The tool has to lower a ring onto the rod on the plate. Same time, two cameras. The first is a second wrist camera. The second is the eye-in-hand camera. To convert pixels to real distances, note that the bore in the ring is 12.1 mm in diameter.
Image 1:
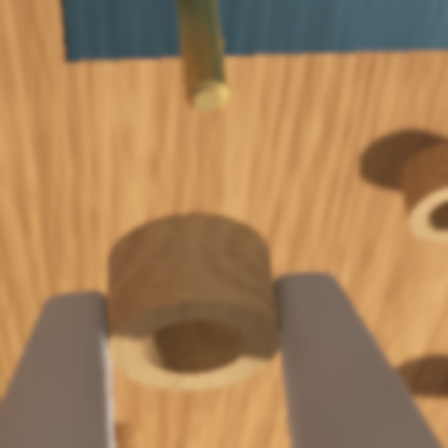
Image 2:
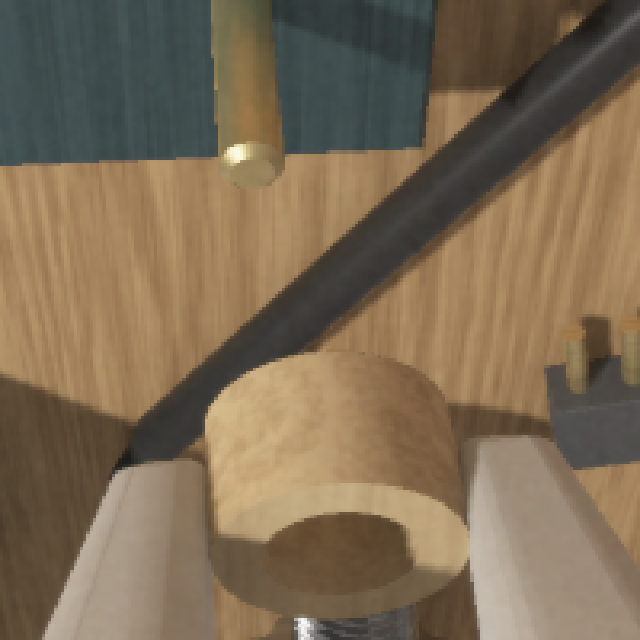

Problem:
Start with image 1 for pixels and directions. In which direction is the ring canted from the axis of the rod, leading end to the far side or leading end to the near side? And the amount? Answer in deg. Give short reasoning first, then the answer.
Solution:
If it were straight, the ring would be seen about 55° from end-on
It's seen about 55° from end-on
Its tail end leans 55 - 55 = 0°
Final answer: 0 degrees
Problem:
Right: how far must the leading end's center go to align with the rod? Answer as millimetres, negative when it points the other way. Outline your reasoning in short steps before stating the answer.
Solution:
Leading end at [188, 261], rod at [208, 101]
Gap along the axis ≈ 27.3 mm
Pushed straight on, it lands at [174, 97]
Its miss has a component of 32.9 px left
Scale that way ≈ 7.31 px/mm
Offset = 32.9 / 7.31 = 4.5 mm
Final answer: 4.5
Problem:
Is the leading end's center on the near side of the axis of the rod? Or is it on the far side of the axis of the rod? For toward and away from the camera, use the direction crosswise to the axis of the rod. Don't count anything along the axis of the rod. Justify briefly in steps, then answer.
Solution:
Image 1: leading end at [188, 261], rod at [208, 101]
Image 2: leading end at [325, 423], rod at [252, 173]
Let g be the gap along the axis, d the offset away from image 1's camera, and s the offset to the right in image 1
s ≈ -4.5 mm
In image 1 it looks 18.8 mm out along the axis: 0.73 g + 0.68 d + 0.01 s = 18.8
In image 2 it looks 20.6 mm out along the axis: 0.72 g - 0.69 d + 0.04 s = 20.6
Solving: g = 27.3 mm, d = -1.6 mm
Final answer: near side
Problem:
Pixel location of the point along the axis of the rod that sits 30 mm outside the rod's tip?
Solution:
[228, 283]
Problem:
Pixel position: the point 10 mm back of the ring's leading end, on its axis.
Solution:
[193, 331]
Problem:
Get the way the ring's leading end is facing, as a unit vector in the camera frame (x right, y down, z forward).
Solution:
[0.02, -0.74, 0.67]
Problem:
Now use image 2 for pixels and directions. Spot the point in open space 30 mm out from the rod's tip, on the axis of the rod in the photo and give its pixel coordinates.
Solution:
[270, 444]
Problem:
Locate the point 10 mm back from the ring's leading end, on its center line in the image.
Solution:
[337, 529]
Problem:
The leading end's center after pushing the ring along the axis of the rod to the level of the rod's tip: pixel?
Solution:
[302, 179]
